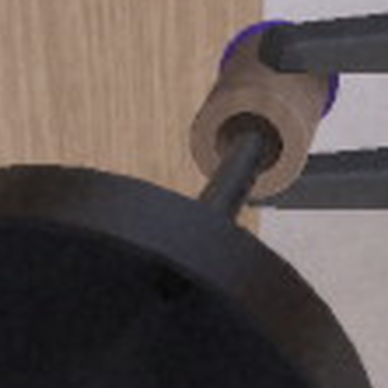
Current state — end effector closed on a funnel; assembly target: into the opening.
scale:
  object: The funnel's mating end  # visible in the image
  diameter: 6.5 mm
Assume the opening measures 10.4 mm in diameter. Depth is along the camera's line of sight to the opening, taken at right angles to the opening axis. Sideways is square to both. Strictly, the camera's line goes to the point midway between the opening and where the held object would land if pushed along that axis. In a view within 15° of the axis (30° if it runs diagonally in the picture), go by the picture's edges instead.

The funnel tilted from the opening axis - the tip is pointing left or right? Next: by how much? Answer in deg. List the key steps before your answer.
Tip at [251, 148]
50 mm back along its center line: [154, 318]
If it were straight, that would be at [172, 323]
The difference has a component of 18.9 px left
At about 9.52 px/mm, that's 18.9 / 9.52 = 2.0 mm
Its rear end leans asin(2.0 / 50) = 2° that way, so its tip points right
=> right, 2 degrees
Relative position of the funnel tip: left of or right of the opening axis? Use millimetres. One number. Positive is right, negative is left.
+0.6
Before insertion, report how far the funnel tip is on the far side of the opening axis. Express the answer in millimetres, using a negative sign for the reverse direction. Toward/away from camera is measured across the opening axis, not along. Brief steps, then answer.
Tip at [251, 148], opening at [248, 144]
Gap along the axis ≈ 12.0 mm
Pushed straight in, it lands at [264, 118]
Its miss has a component of 29.4 px towards the camera
Scale that way ≈ 6.09 px/mm
Offset = 29.4 / 6.09 = 4.8 mm
=> -4.8
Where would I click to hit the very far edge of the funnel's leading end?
[244, 163]
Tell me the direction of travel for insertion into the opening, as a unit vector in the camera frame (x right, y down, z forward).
[0.03, -0.31, 0.95]
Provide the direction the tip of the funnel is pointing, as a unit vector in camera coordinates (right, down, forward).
[0.07, -0.30, 0.95]
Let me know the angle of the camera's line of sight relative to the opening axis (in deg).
24 degrees
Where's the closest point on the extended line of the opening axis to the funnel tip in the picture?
[234, 174]
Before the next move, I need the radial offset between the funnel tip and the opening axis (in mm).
4.9 mm
